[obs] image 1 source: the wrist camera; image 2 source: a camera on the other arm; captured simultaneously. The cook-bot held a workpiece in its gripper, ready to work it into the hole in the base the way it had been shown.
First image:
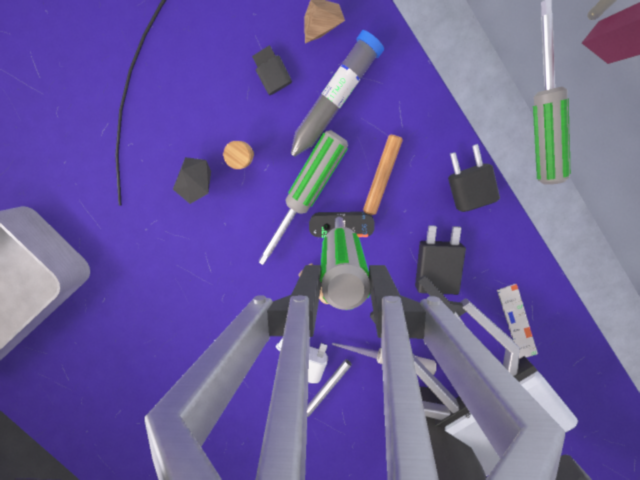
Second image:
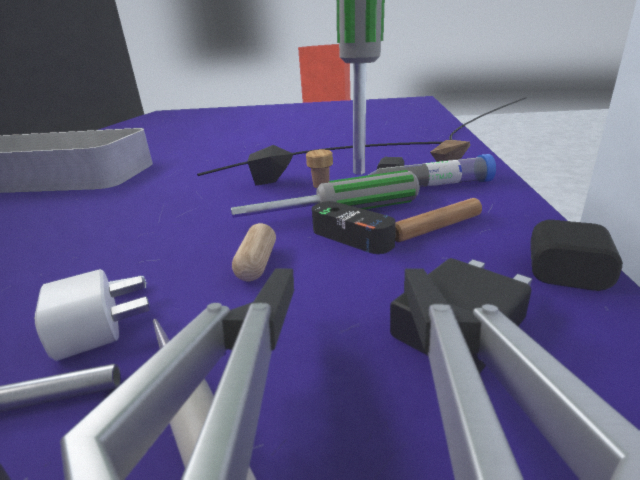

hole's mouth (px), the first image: (326, 227)
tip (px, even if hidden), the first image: (339, 220)
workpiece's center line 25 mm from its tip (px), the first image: (339, 227)
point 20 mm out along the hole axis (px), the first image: (325, 232)
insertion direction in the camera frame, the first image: [0.07, -0.28, 0.96]
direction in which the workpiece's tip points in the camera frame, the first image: [0.03, -0.28, 0.96]
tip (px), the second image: (358, 173)
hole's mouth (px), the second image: (334, 209)
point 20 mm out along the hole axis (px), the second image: (333, 180)
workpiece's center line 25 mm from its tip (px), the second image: (359, 132)
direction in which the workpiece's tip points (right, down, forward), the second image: [0.04, 0.88, 0.47]
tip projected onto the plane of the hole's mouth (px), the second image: (359, 207)
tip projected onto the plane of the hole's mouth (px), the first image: (339, 214)
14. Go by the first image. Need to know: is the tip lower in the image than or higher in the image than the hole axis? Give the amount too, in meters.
higher, 0.0117 m
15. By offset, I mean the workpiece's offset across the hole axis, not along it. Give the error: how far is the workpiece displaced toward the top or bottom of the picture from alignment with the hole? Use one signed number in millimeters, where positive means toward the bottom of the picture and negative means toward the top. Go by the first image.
-11.7 mm
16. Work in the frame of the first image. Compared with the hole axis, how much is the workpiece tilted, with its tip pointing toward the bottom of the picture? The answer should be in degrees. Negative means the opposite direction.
0.1
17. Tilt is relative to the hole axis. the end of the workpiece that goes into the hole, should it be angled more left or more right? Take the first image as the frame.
right
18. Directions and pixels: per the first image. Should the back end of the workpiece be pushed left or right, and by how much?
Left, 2.1°
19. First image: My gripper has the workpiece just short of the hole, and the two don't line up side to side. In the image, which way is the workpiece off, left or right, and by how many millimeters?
Right, 11.3 mm
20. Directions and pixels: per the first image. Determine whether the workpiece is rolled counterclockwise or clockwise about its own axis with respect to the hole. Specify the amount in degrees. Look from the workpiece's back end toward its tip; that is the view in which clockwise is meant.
Hard to tell from this view: probably between 24.0 degrees clockwise and 4.0 degrees counterclockwise. A closer look or another angle would help.
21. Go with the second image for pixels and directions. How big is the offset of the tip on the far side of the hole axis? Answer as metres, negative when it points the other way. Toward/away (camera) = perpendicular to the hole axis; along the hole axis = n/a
0.0013
